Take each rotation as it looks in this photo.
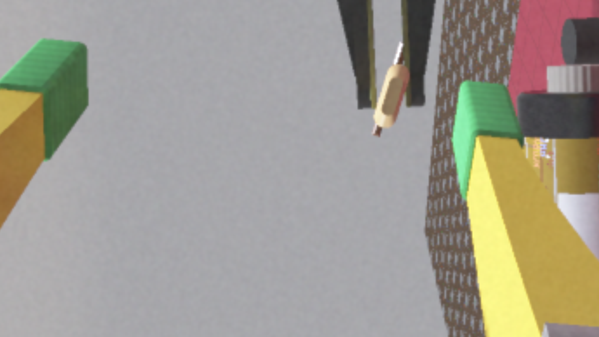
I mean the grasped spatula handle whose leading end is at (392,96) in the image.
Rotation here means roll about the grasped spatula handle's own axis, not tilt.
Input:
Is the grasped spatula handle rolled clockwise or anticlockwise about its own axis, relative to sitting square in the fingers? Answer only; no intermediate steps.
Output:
clockwise
